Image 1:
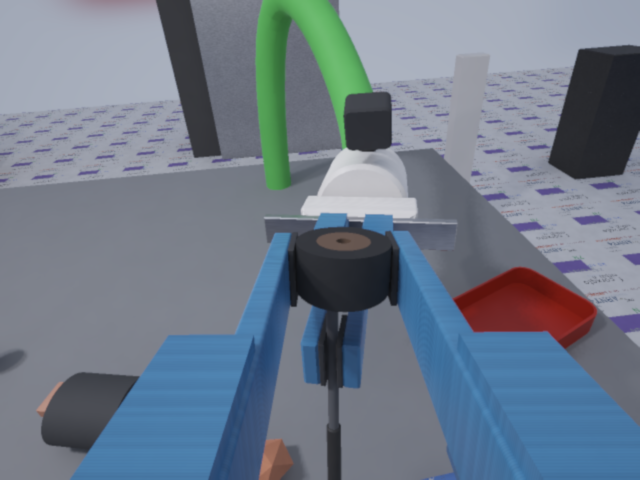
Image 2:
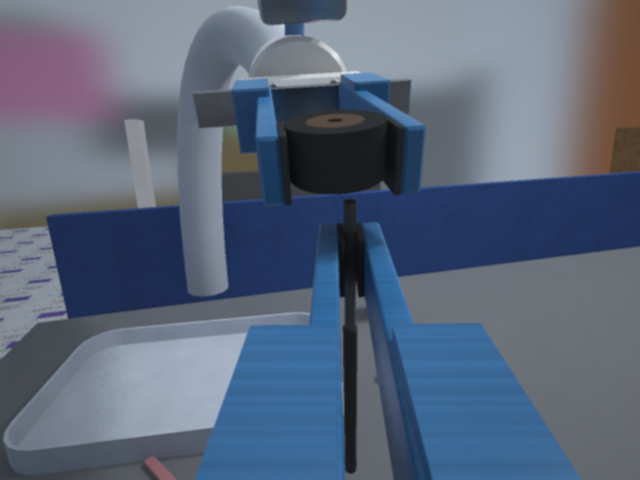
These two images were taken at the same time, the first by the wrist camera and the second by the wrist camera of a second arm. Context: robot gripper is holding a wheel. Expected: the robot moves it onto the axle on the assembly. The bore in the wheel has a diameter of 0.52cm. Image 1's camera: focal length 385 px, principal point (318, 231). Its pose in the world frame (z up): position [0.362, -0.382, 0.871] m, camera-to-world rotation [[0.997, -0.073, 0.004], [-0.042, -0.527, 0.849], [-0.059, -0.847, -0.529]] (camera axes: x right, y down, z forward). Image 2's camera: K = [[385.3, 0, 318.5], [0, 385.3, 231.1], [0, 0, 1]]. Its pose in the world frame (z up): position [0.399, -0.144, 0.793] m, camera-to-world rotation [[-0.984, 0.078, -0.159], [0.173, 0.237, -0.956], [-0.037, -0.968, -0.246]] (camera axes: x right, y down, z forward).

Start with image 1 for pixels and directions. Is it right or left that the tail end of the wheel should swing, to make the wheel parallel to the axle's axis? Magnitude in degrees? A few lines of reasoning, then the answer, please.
Leading end at (342, 290)
10 mm back along its center line: (342, 264)
If it were straight, that would be at (342, 264)
The difference has a component of 0.7 px right
At about 2.81 px/mm, that's 0.7 / 2.81 = 0.2 mm
Its tail end leans asin(0.2 / 10) = 1° that way, so its leading end points left
Answer: 1° left

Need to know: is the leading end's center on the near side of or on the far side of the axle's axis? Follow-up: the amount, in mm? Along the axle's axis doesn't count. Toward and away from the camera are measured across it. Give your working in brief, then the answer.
Image 1: leading end at (342, 290), axle at (332, 306)
Image 2: leading end at (337, 176), axle at (349, 201)
Let g be the gap along the axis, d the offset away from image 1's camera, and s the offset to the right in image 1
s ≈ 3.8 mm
In image 1 it looks 5.9 mm out along the axis: 0.87 g + 0.49 d - 0.01 s = 5.9
In image 2 it looks 8.7 mm out along the axis: 0.91 g - 0.4 d - 0.07 s = 8.7
Solving: g = 8.5 mm, d = -3.0 mm
Answer: 3.0 mm to the near side

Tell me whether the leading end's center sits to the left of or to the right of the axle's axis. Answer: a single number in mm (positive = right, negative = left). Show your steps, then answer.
Leading end at (342, 290), axle at (332, 306)
Gap along the axis ≈ 8.5 mm
Pushed straight on, it lands at (342, 310)
Its miss has a component of 10.0 px right
Scale that way ≈ 2.66 px/mm
Offset = 10.0 / 2.66 = 3.8 mm
Answer: 3.8

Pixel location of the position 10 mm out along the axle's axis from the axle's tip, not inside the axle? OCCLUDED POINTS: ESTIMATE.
(332, 282)

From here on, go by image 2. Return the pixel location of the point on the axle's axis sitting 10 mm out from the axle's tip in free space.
(349, 174)

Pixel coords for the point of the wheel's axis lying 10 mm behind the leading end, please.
(336, 148)

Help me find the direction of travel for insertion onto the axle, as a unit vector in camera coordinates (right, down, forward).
[0.04, 0.88, 0.47]

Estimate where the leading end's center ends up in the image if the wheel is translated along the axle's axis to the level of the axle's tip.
(337, 199)
